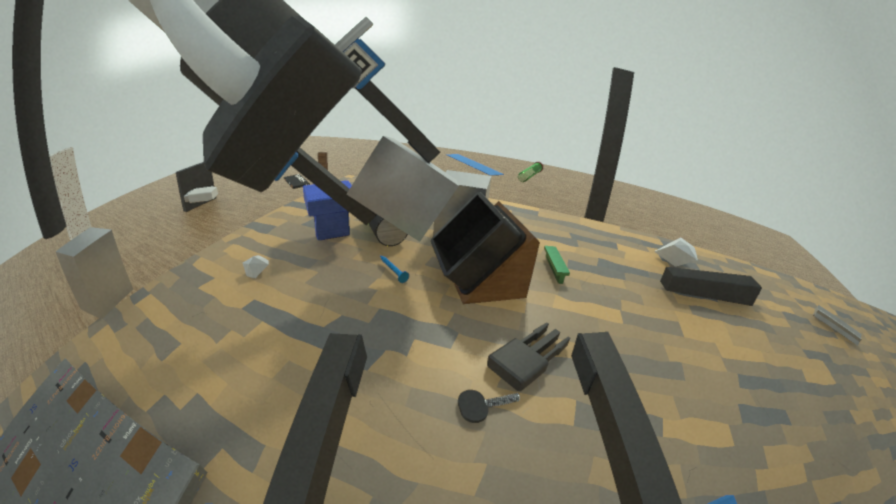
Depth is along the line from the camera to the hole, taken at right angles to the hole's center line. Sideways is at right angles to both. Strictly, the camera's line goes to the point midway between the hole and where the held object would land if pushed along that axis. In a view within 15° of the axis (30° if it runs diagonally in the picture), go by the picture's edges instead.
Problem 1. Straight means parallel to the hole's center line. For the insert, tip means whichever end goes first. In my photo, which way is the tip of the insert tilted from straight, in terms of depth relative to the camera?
Toward the camera
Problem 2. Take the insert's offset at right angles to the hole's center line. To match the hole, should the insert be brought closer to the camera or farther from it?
Closer
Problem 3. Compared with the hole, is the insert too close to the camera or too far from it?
Too far
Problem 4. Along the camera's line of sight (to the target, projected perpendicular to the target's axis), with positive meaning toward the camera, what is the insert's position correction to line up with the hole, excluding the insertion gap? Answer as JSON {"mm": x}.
{"mm": 3}
